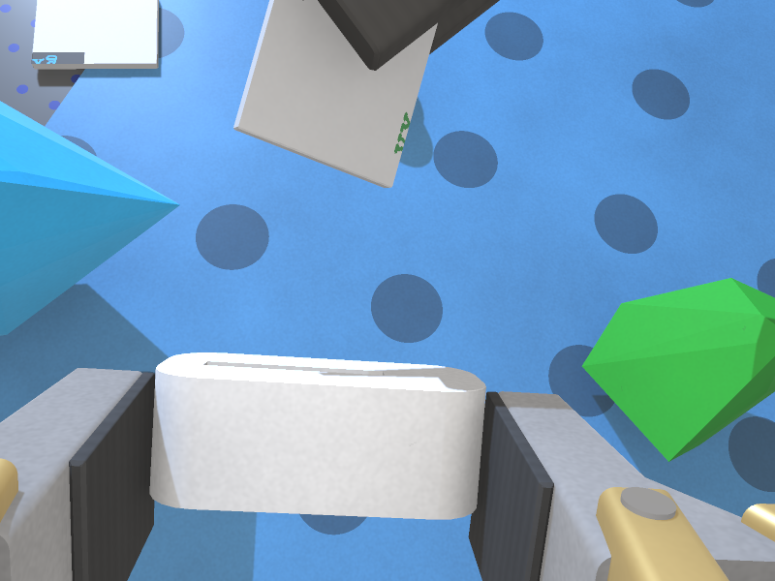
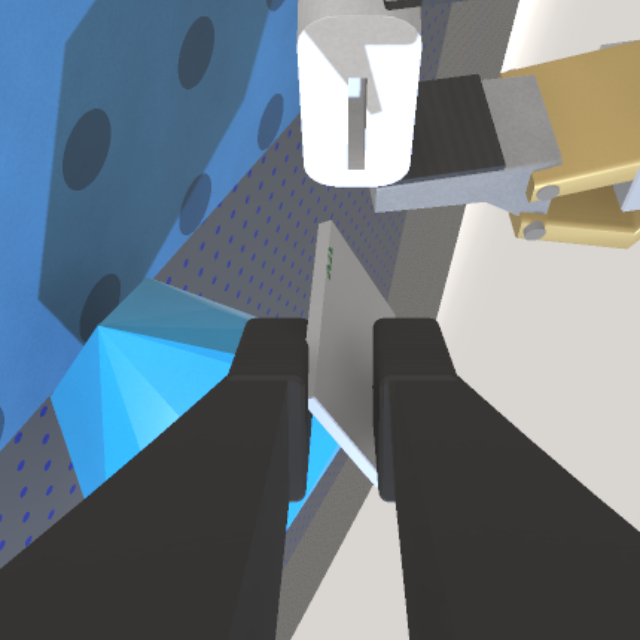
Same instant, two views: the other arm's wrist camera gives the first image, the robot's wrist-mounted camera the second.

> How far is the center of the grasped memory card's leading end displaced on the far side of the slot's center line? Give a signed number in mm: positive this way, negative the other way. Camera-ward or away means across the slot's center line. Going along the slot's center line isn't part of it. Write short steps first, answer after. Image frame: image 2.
Image 2: leading end at [359, 270], slot at [356, 126]
Image 1: leading end at [316, 160], slot at [295, 368]
Let g be the gap along the axis, d the offset away from image 2's camera, and s the offset to the right in image 2
s ≈ 0.2 mm
In image 2 it looks 22.2 mm out along the axis: 0.79 g + 0.61 d = 22.2
In image 1 it looks 1.2 mm across the axis (right is positive): -1.0 d - 0.03 s = 1.2
Solving: g = 29.0 mm, d = -1.2 mm
Answer: -1.2
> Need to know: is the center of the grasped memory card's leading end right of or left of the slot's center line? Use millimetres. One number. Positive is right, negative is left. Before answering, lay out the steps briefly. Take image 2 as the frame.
Leading end at [359, 270], slot at [356, 126]
Gap along the axis ≈ 29.0 mm
Pushed straight in, it lands at [357, 122]
Its miss has a component of 0.9 px right
Scale that way ≈ 5.86 px/mm
Offset = 0.9 / 5.86 = 0.2 mm
Answer: 0.2
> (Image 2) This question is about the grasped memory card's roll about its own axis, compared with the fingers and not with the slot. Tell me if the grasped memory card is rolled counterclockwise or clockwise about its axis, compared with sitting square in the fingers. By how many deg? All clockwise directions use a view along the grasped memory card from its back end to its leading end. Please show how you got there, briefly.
Across its leading end, its midline runs from [353, 272] to [365, 269]
Square in the fingers, that would run from [352, 270] to [365, 271]
So it's rolled about 26° counterclockwise
Answer: 26 deg counterclockwise
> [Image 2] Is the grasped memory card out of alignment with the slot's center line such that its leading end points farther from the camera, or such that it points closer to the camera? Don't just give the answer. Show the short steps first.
If it were straight, the grasped memory card would be seen about 60° from end-on
It's seen about 48° from end-on
Its back end leans 60 - 48 = 12° closer to the camera, so its leading end points farther from the camera
Answer: farther
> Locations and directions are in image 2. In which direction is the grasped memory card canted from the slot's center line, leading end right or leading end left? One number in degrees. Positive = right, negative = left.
3
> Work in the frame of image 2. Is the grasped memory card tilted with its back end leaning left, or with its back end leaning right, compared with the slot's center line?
left
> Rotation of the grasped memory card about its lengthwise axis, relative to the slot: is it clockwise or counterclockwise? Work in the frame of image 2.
counterclockwise
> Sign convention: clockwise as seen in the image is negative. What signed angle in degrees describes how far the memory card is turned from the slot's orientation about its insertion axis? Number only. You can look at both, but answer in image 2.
26
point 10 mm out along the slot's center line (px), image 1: [299, 297]
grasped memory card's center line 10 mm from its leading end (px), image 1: [336, 91]
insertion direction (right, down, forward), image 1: [-0.07, 1.00, 0.06]
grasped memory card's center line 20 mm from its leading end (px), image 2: [351, 374]
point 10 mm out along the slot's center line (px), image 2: [357, 174]
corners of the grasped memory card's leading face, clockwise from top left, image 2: [318, 222], [331, 219], [395, 314], [383, 317]
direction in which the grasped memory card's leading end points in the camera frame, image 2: [0.06, -0.77, 0.63]
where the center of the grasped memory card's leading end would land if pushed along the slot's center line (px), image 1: [303, 368]
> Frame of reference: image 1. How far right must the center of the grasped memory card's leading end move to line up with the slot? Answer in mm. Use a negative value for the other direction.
-1.2
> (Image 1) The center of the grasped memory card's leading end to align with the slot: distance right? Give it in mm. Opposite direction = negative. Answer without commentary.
-1.2
